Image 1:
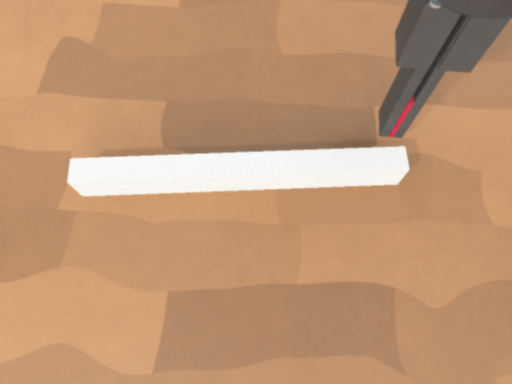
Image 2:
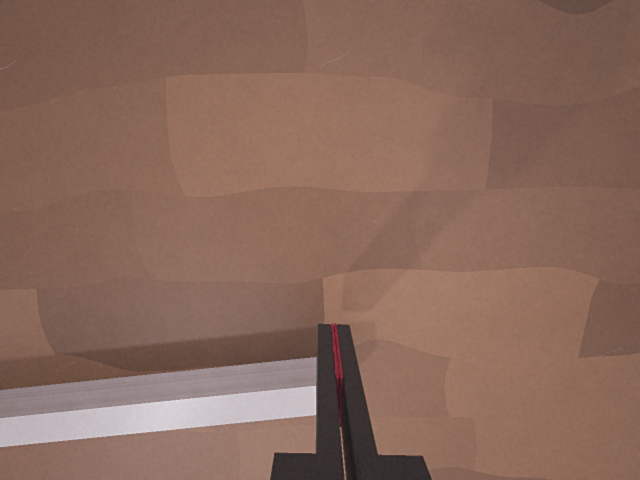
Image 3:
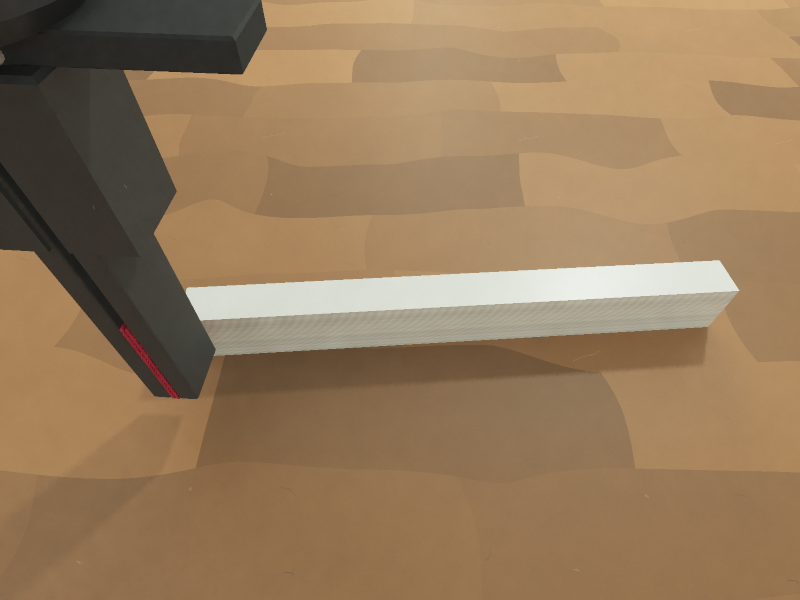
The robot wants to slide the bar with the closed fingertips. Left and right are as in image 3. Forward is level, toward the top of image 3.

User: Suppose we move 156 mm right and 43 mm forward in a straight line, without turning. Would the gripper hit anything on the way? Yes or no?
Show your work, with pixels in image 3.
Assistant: Path of the gripper's tip: [186, 372] to [585, 285]
Height above the table: 21 mm to 21 mm
After 45 mm, a finger hits the bar at [296, 320].
Answer: Yes
